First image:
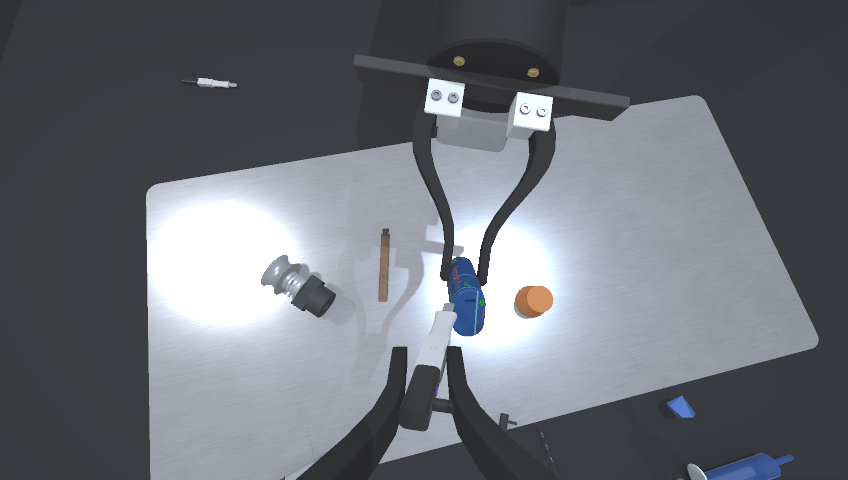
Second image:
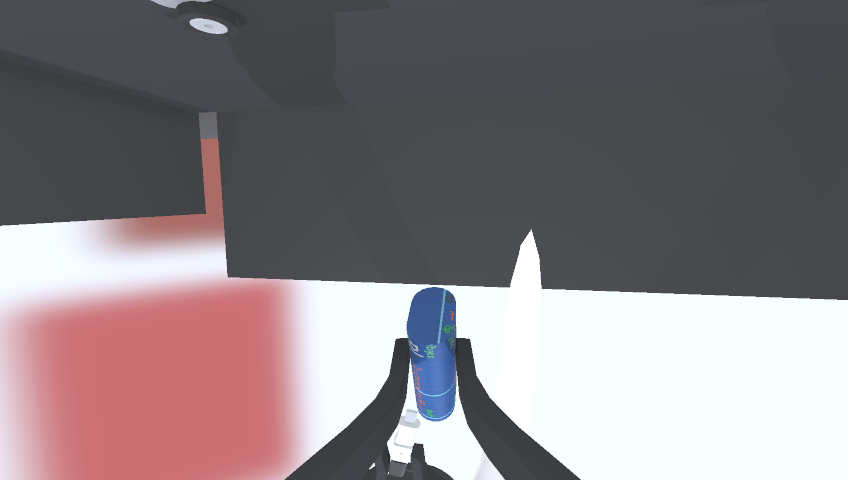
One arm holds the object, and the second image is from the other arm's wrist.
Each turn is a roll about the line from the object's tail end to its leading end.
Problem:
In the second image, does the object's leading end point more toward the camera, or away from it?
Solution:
Toward
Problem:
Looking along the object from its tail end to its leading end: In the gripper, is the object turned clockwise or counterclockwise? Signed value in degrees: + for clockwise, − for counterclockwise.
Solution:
0
